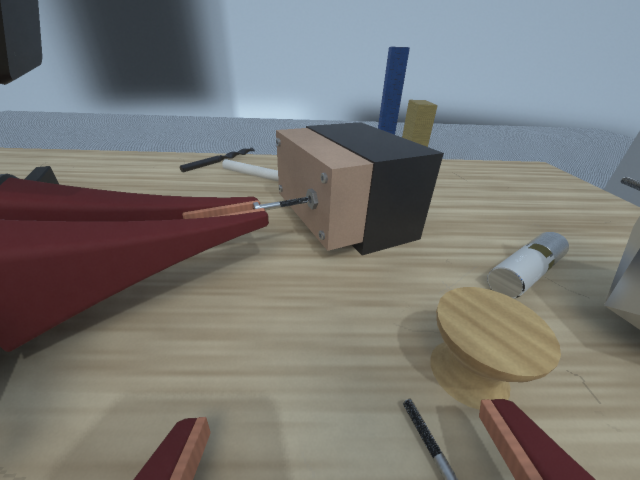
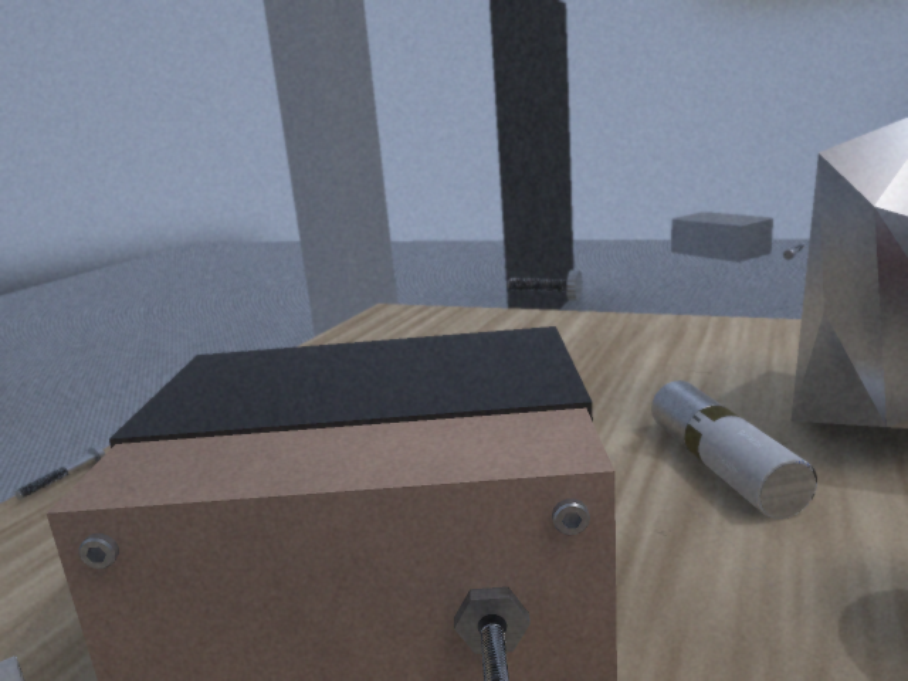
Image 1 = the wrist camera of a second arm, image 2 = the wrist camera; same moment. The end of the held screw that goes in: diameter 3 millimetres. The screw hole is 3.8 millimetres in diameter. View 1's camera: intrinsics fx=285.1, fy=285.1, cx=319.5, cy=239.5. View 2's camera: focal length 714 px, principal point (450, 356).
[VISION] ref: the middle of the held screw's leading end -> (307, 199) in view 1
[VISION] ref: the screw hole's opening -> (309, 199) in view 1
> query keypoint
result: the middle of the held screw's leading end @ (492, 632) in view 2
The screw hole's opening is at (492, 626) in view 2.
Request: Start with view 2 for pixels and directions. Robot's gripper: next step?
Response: It's lined up and straight, so slide it straight in.
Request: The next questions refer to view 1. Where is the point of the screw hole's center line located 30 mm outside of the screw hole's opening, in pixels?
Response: (245, 210)
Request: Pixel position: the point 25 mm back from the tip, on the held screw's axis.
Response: (254, 209)
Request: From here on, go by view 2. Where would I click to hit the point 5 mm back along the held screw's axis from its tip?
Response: (494, 661)
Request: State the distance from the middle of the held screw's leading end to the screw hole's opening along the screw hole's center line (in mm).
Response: 1.2 mm
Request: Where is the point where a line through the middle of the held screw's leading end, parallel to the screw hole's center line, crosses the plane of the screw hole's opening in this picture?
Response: (491, 626)
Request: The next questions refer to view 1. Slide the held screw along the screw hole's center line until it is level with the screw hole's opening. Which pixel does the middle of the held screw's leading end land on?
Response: (309, 199)
